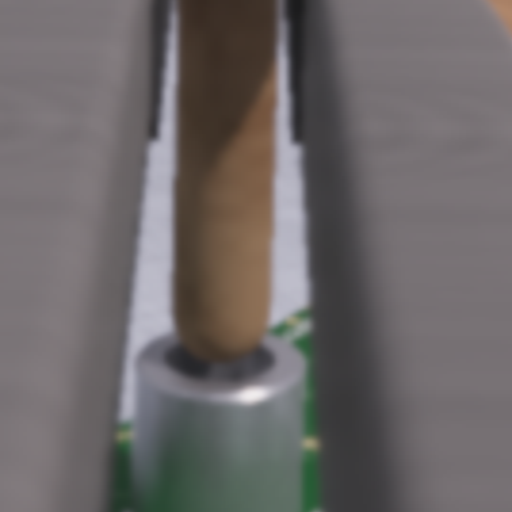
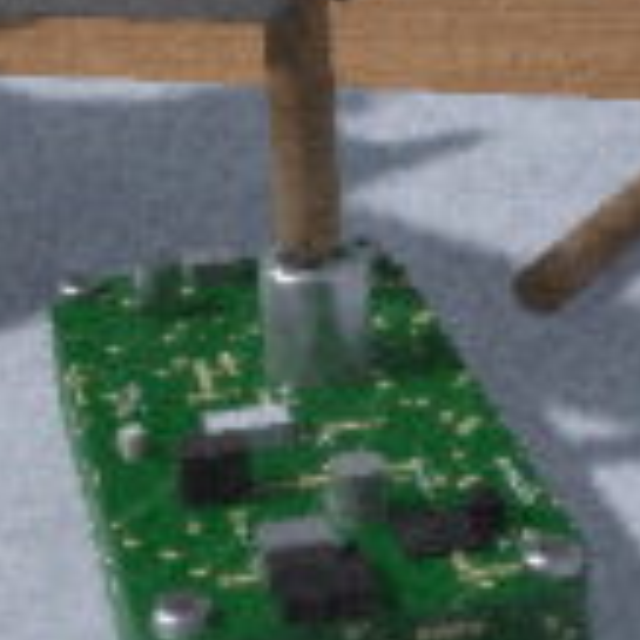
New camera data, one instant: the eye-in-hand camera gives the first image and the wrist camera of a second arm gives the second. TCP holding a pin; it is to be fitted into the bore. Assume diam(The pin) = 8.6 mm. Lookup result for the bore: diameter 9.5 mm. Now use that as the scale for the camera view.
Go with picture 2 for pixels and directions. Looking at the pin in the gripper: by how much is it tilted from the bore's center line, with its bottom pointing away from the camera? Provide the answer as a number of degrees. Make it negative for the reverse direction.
0
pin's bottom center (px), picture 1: (219, 357)
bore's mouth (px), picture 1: (219, 358)
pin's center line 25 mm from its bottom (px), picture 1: (227, 72)
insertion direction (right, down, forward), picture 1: [-0.03, 0.98, 0.17]
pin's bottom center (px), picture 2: (311, 255)
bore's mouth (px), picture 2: (312, 256)
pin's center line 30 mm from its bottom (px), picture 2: (297, 36)
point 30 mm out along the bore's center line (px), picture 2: (297, 37)
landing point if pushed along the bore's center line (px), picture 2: (311, 256)
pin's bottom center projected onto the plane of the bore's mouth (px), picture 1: (219, 359)
